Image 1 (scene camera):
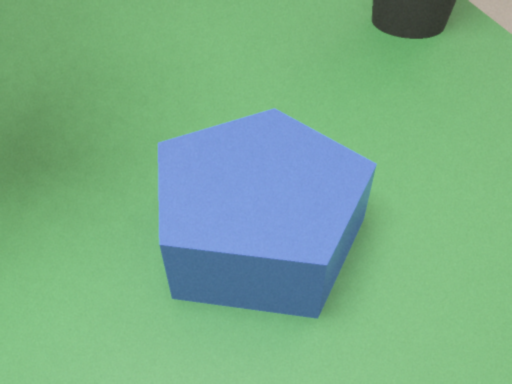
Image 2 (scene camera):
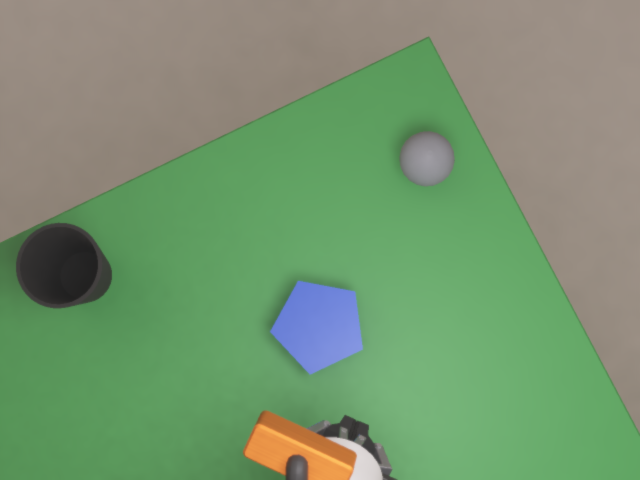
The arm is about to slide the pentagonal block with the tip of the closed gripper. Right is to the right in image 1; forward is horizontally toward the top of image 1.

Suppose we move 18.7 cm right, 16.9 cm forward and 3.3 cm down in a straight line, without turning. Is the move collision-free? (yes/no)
no
